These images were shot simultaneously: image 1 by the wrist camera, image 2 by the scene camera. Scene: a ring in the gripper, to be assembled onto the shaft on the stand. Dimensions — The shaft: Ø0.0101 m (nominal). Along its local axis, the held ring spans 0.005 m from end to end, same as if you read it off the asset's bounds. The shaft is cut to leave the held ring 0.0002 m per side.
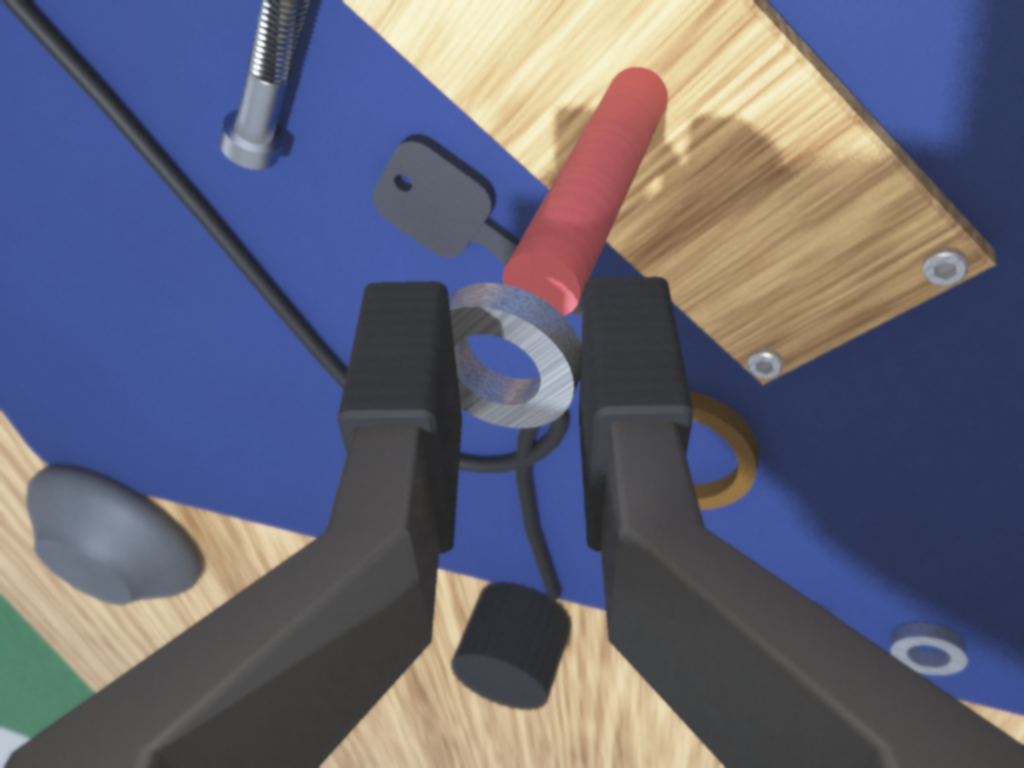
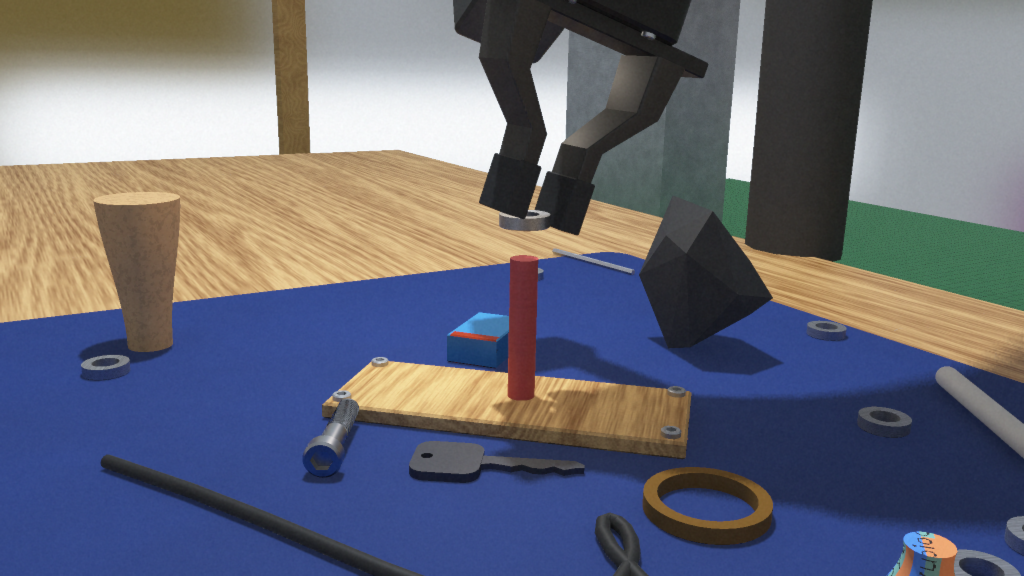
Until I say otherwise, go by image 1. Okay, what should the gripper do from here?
It's lined up and straight, so push it straight on.
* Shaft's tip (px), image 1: [541, 286]
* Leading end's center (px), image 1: [509, 345]
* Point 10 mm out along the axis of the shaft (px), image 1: [515, 337]
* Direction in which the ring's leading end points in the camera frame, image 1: [0.33, -0.67, 0.66]
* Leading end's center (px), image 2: [524, 226]
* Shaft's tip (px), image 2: [524, 258]
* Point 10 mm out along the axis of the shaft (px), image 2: [524, 230]
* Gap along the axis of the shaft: 11.6 mm
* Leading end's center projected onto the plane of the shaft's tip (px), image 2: [523, 258]
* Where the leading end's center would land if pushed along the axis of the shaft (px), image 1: [539, 285]
